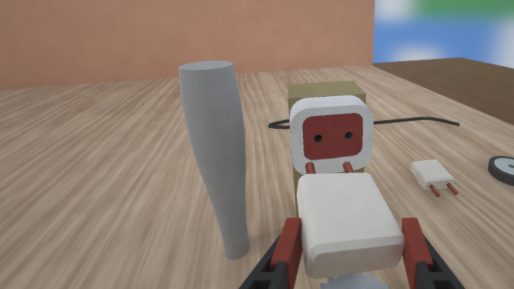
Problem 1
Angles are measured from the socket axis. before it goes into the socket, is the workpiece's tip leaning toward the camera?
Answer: yes
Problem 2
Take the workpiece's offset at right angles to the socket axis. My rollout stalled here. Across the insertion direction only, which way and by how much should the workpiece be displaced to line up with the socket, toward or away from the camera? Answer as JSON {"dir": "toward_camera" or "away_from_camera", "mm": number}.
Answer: {"dir": "away_from_camera", "mm": 2.1}
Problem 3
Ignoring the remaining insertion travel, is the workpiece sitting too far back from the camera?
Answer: No.
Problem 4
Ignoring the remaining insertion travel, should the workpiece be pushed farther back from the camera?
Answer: Yes.
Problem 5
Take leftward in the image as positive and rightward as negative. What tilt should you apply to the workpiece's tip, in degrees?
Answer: -2°
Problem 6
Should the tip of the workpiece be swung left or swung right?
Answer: It should be swung right.
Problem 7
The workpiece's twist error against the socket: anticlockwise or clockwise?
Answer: The twist error is clockwise.
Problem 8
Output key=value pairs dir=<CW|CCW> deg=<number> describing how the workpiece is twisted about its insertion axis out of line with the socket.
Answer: dir=CW deg=9
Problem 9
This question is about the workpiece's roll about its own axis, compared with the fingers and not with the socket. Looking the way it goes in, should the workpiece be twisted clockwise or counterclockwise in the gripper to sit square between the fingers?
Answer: It should be twisted counterclockwise in the gripper.
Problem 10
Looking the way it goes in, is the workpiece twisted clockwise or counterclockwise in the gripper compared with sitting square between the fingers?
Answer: It's twisted clockwise in the gripper.
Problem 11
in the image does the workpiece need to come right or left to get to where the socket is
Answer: right
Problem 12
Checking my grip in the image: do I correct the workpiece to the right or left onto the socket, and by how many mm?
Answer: Right, 7.5 mm
